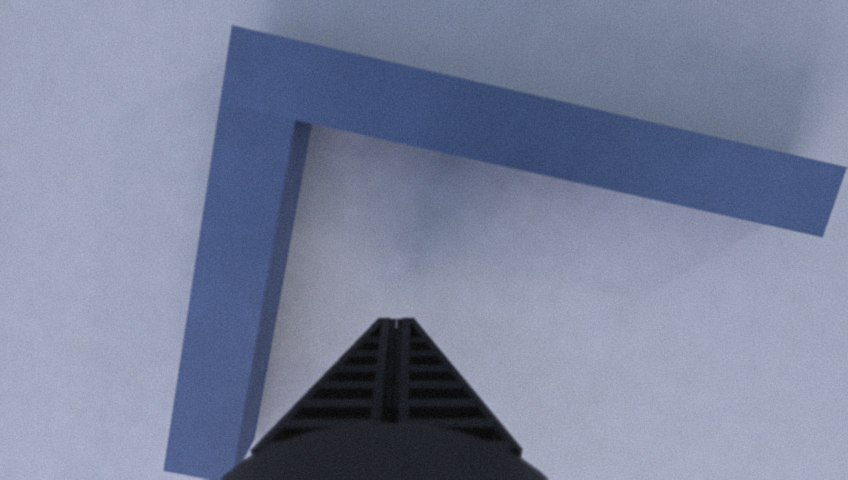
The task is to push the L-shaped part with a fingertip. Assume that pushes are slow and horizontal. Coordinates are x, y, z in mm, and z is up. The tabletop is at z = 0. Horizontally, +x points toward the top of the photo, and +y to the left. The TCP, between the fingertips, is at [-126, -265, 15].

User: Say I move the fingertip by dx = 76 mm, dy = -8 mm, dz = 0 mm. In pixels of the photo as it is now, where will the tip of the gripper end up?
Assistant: [428, 37]

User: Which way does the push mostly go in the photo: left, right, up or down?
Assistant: up

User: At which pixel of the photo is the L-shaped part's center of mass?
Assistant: [413, 199]

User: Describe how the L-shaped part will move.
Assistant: It slides along with almost no turn.

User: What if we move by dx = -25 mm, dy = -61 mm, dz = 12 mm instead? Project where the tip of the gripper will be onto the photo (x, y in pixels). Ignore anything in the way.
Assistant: [637, 449]

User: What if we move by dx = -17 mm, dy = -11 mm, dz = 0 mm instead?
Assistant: [437, 399]

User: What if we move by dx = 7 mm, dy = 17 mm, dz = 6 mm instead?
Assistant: [326, 321]
